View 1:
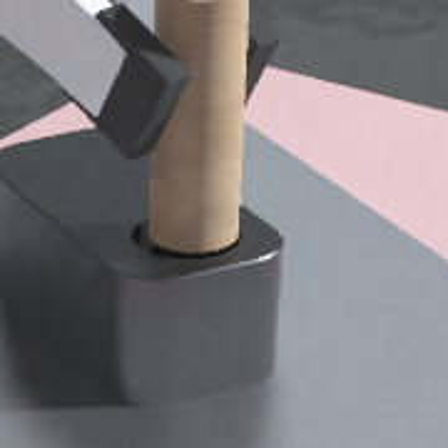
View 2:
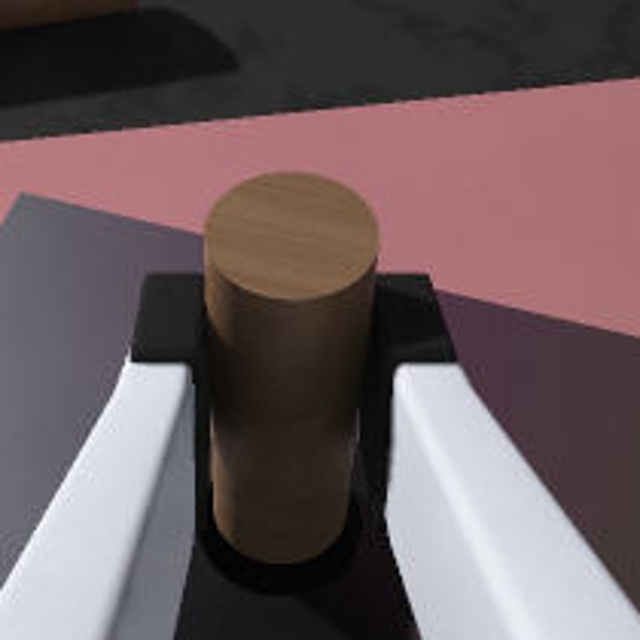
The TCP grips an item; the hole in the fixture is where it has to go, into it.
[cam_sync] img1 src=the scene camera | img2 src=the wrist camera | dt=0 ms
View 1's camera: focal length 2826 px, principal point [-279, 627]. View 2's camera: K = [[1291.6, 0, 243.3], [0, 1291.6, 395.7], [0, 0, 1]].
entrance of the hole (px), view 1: [185, 235]
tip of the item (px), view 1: [193, 233]
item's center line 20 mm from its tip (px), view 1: [196, 142]
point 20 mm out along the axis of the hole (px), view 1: [189, 144]
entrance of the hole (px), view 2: [279, 523]
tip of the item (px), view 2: [280, 505]
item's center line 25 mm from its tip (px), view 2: [285, 395]
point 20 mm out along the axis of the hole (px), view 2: [283, 438]
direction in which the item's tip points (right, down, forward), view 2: [0.00, 0.60, 0.80]
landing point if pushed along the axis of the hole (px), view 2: [280, 510]
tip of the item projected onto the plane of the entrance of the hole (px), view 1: [193, 238]

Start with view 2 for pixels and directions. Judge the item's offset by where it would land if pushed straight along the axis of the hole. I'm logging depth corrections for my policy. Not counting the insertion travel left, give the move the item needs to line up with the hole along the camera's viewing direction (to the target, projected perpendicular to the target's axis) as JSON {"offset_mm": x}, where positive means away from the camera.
{"offset_mm": -2.0}

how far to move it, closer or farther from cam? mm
closer, 2.0 mm

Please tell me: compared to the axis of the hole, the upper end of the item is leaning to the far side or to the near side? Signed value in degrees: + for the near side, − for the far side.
0

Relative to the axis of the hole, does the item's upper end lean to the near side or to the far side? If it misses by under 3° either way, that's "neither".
neither
